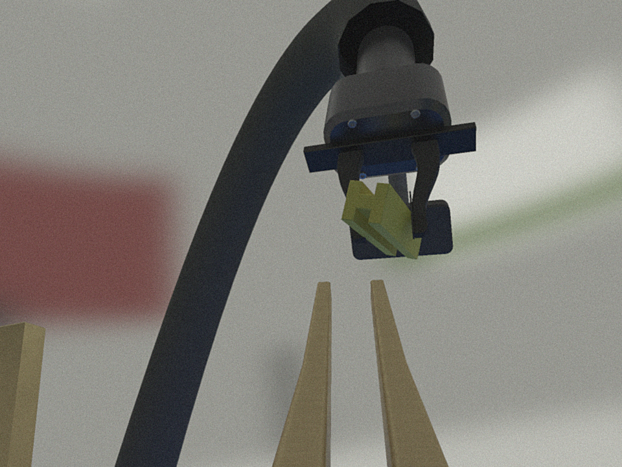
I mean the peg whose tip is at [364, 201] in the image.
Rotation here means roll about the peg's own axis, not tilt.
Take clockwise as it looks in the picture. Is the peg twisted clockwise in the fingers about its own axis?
Yes

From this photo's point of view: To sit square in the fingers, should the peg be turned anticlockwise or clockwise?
Anticlockwise
